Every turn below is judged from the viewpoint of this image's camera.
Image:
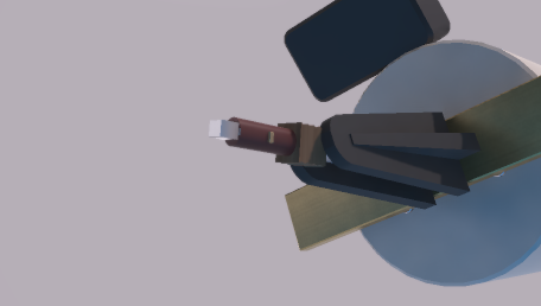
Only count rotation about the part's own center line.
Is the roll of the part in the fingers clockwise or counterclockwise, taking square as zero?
clockwise
